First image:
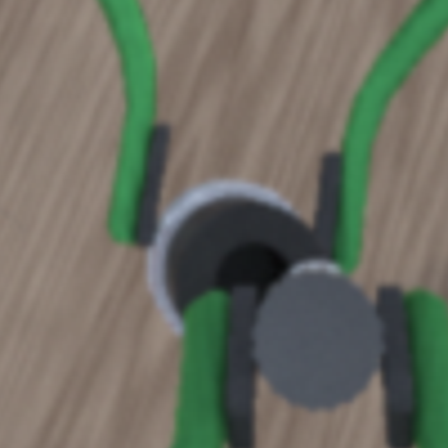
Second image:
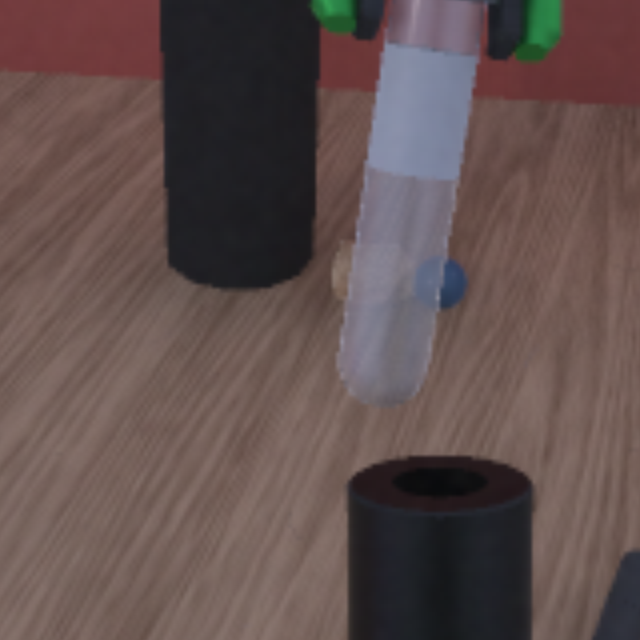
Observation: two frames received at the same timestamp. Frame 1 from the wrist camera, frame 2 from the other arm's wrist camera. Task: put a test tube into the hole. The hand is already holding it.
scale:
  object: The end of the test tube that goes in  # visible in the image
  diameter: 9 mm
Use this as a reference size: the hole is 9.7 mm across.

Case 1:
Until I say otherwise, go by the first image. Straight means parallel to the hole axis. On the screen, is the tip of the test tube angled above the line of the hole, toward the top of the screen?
No
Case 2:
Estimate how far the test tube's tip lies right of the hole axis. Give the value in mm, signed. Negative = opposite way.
6.3
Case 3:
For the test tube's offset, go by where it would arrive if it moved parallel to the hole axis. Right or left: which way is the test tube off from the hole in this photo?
It's off to the right.
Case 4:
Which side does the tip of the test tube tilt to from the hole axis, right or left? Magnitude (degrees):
Right, 9 deg
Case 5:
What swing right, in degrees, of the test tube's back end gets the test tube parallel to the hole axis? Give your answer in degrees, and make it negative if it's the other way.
9
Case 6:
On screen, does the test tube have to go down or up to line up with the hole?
Up
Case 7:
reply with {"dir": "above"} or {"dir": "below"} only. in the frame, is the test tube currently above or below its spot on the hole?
{"dir": "below"}
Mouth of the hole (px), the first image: [254, 285]
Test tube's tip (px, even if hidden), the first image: [317, 301]
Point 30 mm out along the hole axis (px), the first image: [289, 312]
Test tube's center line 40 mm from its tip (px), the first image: [317, 331]
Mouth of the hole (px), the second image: [440, 481]
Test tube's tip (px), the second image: [376, 404]
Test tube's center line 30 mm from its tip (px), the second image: [422, 109]
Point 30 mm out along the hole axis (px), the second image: [440, 187]
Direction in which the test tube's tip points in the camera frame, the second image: [-0.15, 0.98, 0.16]
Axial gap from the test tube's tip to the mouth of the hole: 8.0 mm
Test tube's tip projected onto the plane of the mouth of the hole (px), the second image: [377, 481]
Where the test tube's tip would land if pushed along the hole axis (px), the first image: [306, 294]
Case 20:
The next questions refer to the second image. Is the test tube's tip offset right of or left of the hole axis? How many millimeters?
Left, 6.4 mm
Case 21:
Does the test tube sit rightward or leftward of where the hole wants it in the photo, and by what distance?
Leftward, 6.4 mm
